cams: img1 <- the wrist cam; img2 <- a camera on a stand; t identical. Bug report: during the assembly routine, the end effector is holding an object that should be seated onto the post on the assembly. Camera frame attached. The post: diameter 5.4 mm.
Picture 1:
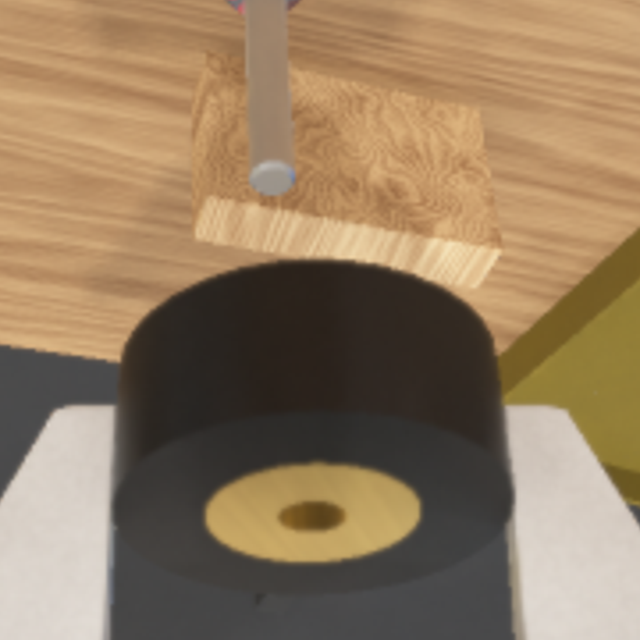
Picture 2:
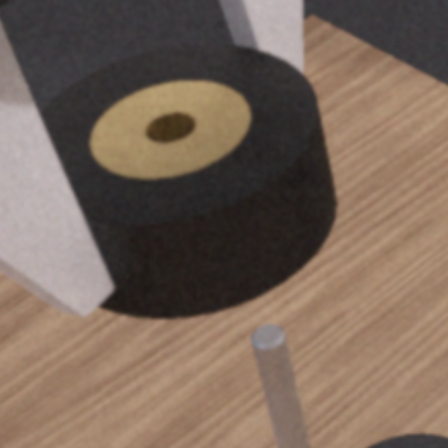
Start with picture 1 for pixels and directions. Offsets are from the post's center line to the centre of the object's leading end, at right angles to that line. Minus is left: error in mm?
3 mm

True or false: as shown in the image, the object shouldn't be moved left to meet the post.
False

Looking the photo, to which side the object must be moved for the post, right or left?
Left

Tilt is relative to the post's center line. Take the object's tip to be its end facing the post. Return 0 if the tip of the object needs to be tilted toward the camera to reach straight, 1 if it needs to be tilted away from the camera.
1

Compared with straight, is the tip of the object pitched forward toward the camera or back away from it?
The tip is pitched forward toward the camera.

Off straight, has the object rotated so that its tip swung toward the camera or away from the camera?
Toward the camera

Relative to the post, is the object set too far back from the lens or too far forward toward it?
Too far back from the lens, 5 mm.

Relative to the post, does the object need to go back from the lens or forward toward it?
Forward toward the lens, 5 mm.
